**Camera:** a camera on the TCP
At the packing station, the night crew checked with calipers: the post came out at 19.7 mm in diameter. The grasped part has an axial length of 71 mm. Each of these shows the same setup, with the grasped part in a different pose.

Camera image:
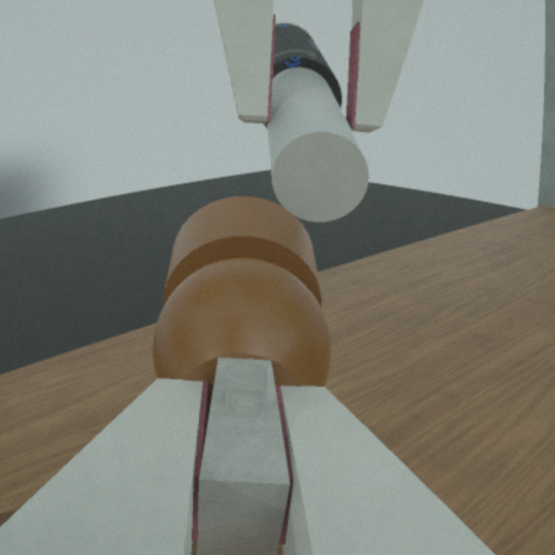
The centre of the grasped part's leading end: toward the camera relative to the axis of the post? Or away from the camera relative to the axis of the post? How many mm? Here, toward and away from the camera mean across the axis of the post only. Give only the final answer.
14.8 mm away
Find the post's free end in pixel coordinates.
(320, 178)
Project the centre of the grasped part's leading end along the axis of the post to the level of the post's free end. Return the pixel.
(243, 250)
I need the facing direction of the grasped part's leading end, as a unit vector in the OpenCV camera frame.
[0.04, -0.61, 0.79]

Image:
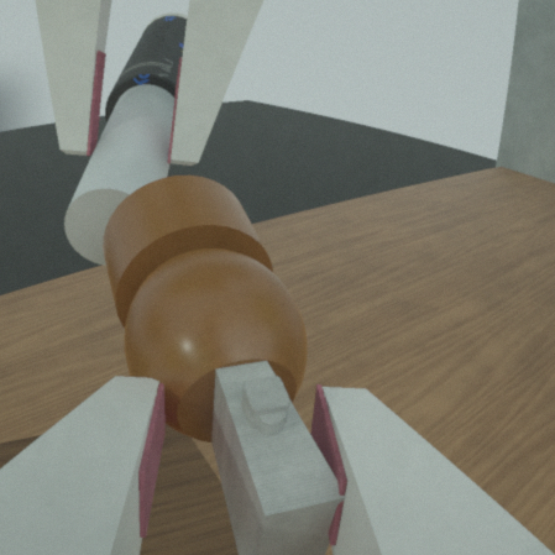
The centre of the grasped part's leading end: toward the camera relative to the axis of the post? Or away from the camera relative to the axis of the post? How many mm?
6.9 mm toward
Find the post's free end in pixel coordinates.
(108, 228)
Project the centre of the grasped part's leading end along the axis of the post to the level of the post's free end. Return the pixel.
(179, 217)
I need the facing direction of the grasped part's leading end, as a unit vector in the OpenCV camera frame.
[-0.26, -0.70, 0.67]

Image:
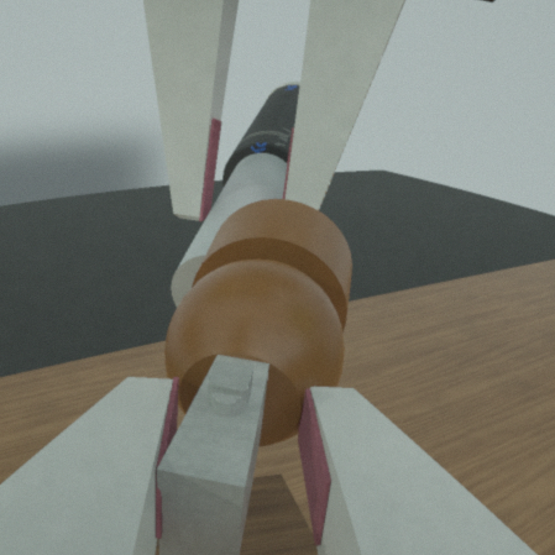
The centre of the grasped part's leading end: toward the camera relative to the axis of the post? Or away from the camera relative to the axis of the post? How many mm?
14.1 mm toward
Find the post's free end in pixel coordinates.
(214, 294)
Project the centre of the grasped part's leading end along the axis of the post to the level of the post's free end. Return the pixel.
(282, 260)
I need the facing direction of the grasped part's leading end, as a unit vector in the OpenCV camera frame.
[0.22, -0.60, 0.77]

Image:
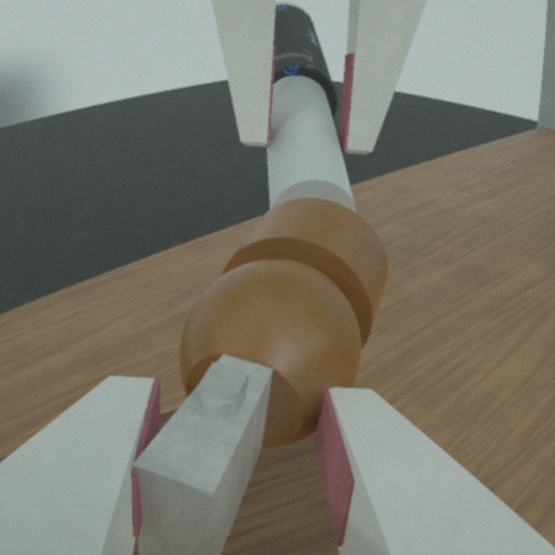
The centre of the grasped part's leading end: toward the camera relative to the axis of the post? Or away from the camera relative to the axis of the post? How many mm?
1.9 mm toward
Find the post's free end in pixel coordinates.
(313, 216)
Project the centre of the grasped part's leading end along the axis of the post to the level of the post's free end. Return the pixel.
(310, 210)
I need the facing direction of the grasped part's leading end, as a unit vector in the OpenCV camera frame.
[0.37, -0.59, 0.71]
